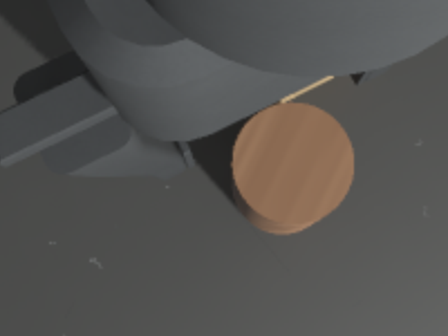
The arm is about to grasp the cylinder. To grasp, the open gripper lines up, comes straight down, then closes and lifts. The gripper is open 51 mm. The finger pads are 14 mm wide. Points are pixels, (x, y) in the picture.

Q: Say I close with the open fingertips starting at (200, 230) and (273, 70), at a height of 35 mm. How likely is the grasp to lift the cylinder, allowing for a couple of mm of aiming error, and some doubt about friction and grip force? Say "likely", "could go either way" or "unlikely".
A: could go either way
